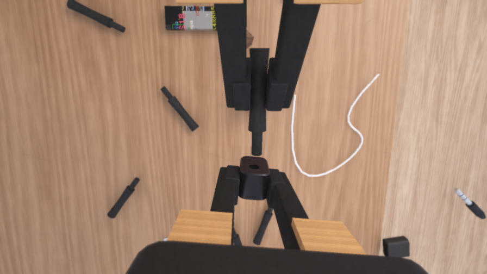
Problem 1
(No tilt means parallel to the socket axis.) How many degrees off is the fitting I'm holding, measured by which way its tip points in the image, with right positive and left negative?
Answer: 5°

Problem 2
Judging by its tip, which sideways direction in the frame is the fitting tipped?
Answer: Right
